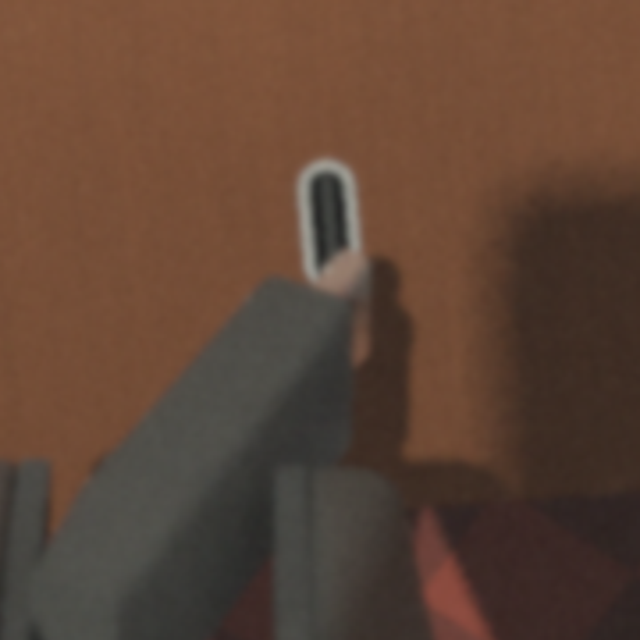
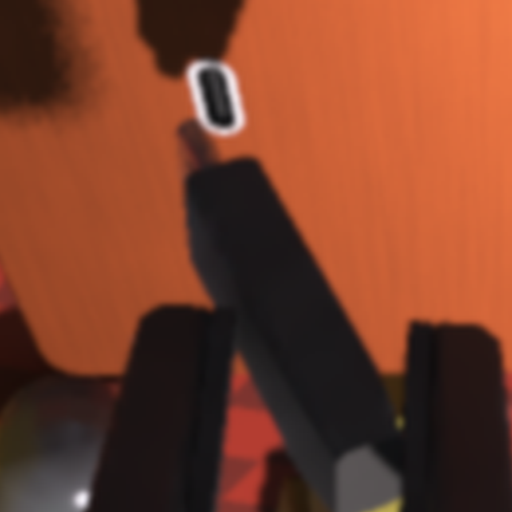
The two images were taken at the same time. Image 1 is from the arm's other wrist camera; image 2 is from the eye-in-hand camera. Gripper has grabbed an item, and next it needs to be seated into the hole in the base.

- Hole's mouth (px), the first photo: (329, 225)
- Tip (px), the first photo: (353, 302)
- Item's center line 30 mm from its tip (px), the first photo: (132, 581)
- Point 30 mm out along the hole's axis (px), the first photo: (343, 466)
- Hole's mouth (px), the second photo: (216, 98)
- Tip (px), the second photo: (191, 151)
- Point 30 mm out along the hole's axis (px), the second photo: (185, 391)
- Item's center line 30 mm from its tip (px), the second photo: (334, 415)
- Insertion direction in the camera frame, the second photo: [0.00, -0.87, 0.50]
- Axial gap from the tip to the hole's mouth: 7.5 mm
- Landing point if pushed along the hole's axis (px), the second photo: (198, 83)
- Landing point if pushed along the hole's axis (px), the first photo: (349, 249)
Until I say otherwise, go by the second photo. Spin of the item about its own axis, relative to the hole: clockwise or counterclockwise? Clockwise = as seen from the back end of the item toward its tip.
Clockwise
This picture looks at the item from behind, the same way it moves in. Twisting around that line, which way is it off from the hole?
Clockwise.
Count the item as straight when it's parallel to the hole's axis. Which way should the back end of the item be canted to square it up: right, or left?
It should be canted left.
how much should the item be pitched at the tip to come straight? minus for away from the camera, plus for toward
+10°
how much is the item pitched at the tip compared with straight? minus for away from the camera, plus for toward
-10°
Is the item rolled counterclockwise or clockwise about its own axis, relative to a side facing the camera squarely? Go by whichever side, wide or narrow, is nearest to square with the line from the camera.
Clockwise
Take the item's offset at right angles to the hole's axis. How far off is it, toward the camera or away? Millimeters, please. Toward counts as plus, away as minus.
+1.6 mm
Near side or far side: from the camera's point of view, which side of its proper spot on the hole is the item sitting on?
Near side
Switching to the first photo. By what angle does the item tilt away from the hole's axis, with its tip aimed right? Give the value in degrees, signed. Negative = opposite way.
27
